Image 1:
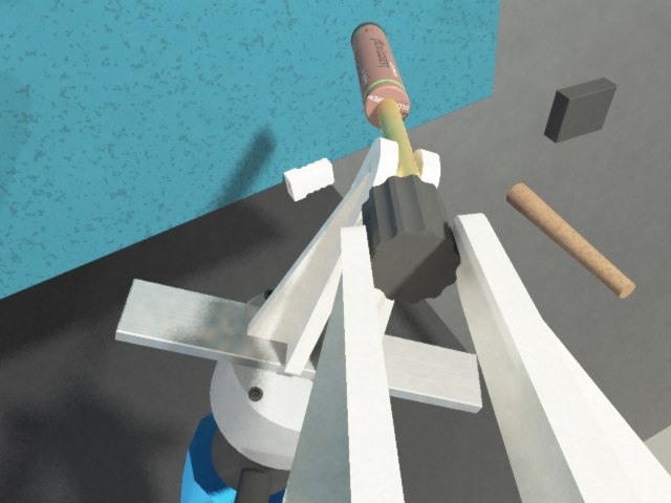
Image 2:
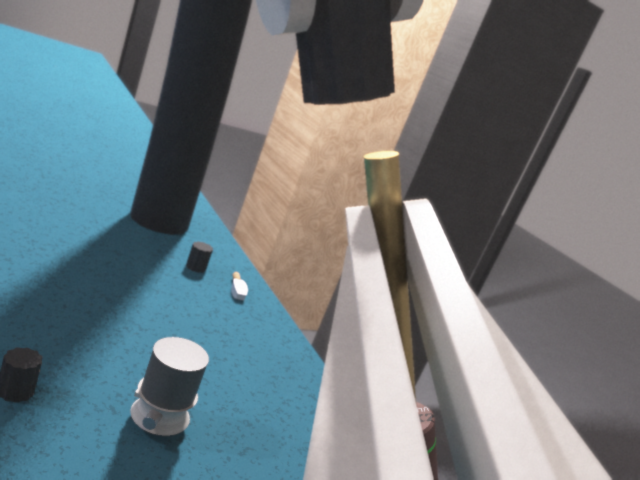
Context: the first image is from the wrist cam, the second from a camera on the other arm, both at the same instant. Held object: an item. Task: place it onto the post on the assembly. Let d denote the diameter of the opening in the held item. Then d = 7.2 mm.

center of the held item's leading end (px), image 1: x=402, y=209
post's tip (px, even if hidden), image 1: x=412, y=200
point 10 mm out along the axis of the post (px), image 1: x=418, y=222
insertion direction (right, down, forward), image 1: [-0.03, -0.55, 0.83]
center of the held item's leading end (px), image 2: x=348, y=96
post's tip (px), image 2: x=381, y=154
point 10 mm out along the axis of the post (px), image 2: x=376, y=103
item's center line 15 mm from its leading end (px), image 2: x=341, y=15
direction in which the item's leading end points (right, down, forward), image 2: [0.11, 0.93, 0.35]
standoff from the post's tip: 11.6 mm
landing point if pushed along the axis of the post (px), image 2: x=354, y=155
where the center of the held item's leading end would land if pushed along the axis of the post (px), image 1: x=396, y=185

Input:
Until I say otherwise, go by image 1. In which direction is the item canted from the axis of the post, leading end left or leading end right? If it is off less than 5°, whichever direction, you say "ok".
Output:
ok

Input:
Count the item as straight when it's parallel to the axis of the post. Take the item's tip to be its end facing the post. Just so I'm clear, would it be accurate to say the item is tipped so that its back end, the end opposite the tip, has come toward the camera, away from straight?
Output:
No

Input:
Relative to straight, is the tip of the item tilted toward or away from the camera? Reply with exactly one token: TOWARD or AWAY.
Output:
TOWARD

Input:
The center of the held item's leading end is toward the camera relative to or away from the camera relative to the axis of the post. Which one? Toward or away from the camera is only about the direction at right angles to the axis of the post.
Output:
toward

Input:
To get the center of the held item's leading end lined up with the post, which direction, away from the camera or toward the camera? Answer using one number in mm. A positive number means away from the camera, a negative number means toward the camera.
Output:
5.0
